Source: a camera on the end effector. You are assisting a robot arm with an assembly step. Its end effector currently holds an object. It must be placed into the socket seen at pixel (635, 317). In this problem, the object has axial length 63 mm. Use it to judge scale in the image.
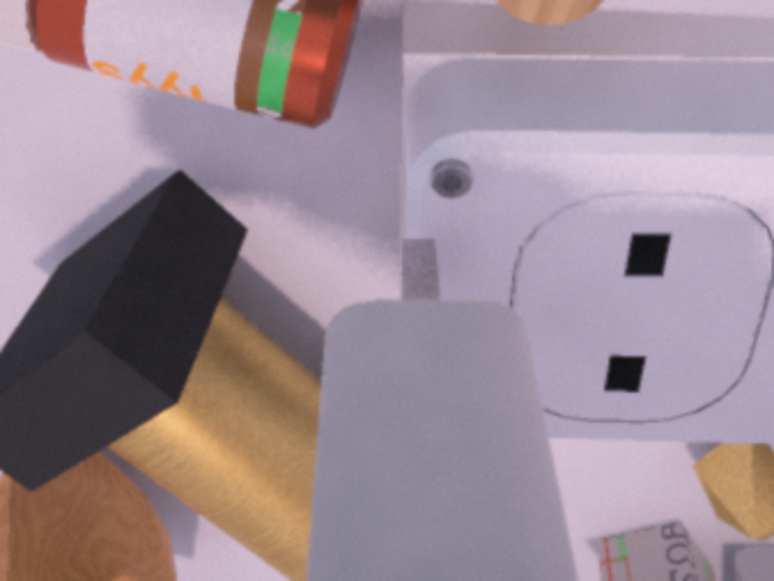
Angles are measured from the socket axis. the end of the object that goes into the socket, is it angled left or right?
left
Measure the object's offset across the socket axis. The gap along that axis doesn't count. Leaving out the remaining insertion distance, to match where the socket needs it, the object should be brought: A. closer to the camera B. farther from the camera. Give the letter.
B
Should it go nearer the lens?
No
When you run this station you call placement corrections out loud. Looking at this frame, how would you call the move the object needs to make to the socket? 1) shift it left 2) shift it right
2
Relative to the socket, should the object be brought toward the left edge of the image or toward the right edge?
It should be brought toward the right edge.
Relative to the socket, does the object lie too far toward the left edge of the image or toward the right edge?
It lies too far toward the left edge.
